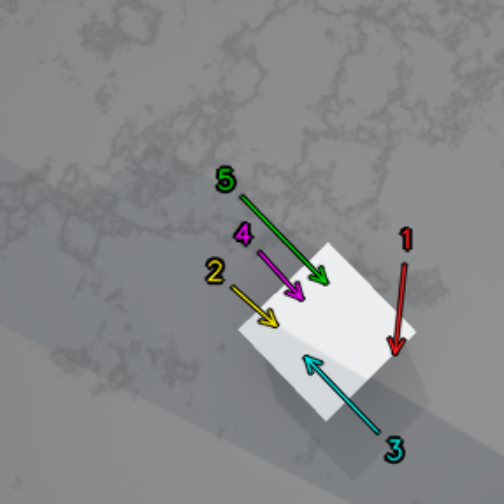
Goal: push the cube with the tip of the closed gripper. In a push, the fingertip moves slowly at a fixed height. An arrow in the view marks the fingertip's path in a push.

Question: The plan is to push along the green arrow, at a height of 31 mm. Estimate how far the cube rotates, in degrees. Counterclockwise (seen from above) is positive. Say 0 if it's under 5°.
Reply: -20
